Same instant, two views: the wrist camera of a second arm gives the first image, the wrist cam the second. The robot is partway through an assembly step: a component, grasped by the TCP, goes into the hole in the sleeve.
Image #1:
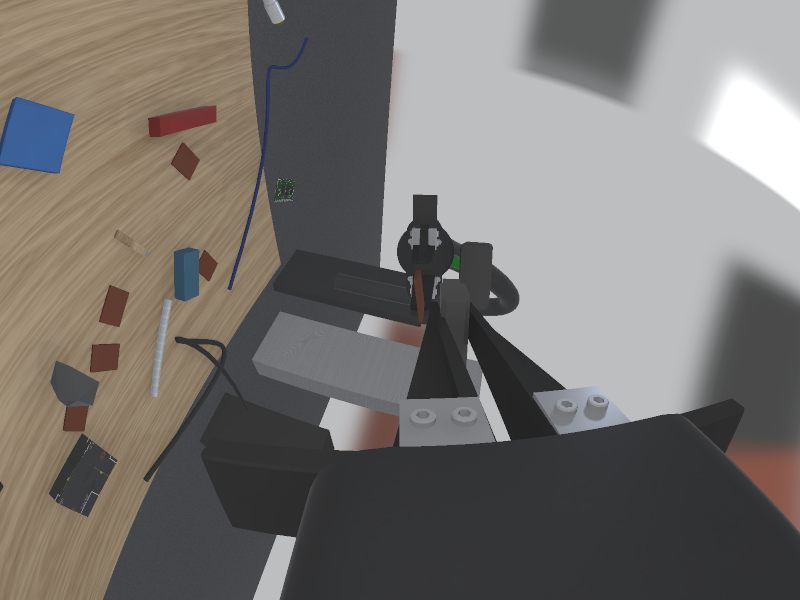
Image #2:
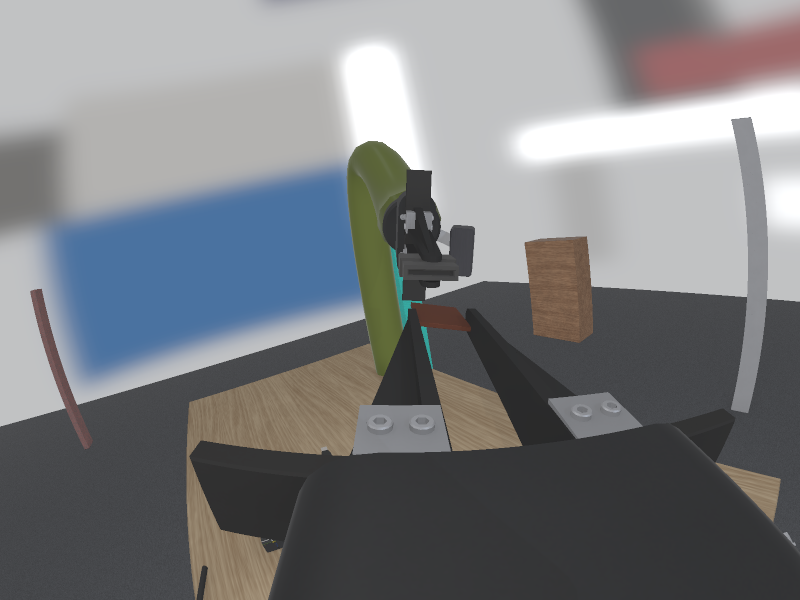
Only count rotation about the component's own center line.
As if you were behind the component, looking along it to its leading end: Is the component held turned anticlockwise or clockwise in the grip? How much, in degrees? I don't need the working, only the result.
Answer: clockwise, 8°
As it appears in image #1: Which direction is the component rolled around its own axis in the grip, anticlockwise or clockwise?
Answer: anticlockwise
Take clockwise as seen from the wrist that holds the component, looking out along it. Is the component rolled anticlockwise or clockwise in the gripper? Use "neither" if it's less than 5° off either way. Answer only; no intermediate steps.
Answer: clockwise
